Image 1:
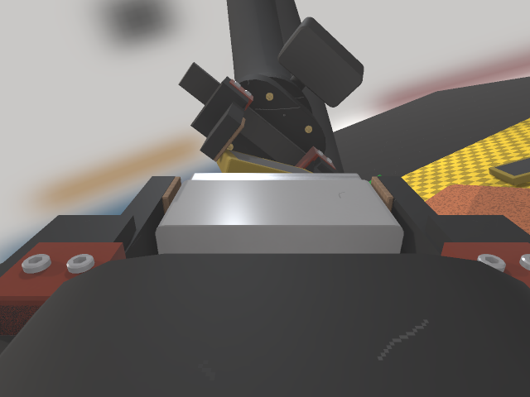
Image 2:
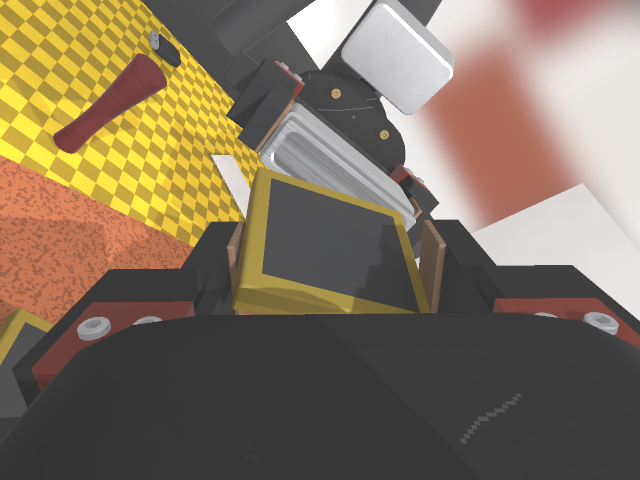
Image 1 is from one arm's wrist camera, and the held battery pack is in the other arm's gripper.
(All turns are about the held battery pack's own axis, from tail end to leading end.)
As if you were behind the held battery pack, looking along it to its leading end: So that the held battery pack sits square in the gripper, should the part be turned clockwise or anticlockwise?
Anticlockwise
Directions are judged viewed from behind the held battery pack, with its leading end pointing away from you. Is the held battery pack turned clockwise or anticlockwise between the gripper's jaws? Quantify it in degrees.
Clockwise, 23 degrees
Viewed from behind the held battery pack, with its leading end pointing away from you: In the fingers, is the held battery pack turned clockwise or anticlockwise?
Clockwise
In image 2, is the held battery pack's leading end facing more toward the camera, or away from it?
Away
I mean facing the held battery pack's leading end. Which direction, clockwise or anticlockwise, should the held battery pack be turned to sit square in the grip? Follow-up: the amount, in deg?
Clockwise, 23 degrees
